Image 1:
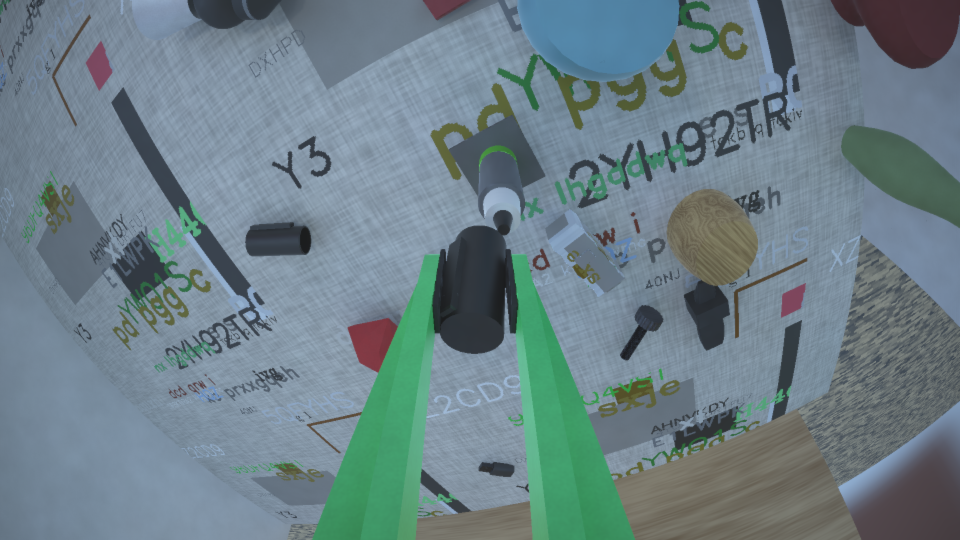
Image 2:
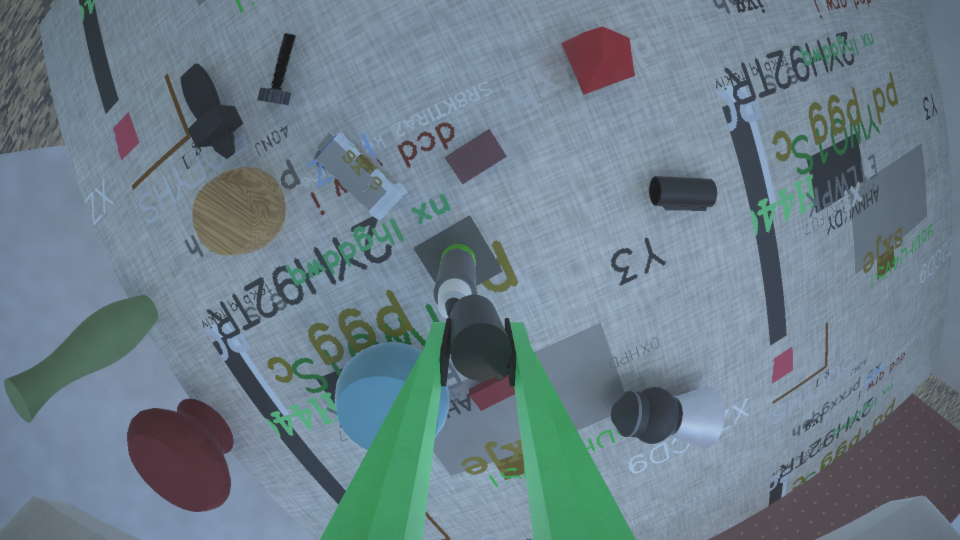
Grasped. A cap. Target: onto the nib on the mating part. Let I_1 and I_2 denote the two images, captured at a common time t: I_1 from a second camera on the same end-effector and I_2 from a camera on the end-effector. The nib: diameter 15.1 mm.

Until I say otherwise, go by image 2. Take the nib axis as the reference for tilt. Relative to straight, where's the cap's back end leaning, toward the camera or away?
It's leaning toward the camera.
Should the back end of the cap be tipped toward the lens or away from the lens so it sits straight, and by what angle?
Away from the lens, 9°
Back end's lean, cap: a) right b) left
a
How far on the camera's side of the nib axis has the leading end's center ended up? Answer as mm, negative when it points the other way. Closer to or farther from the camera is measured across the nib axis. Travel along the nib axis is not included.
+2.7
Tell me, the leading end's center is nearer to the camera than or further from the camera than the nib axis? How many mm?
nearer, 2.7 mm
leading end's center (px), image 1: (480, 245)
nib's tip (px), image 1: (503, 229)
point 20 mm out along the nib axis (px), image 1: (506, 258)
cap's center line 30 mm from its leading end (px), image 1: (474, 309)
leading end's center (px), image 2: (473, 317)
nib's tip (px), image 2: (452, 314)
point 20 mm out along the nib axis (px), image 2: (450, 337)
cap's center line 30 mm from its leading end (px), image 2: (479, 342)
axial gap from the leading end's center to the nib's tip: 7.8 mm
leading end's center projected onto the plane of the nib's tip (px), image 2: (473, 309)
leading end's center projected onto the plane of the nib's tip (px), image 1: (480, 235)
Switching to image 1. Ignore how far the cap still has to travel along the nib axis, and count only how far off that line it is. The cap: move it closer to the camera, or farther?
Closer
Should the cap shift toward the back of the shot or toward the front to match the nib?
Toward the front
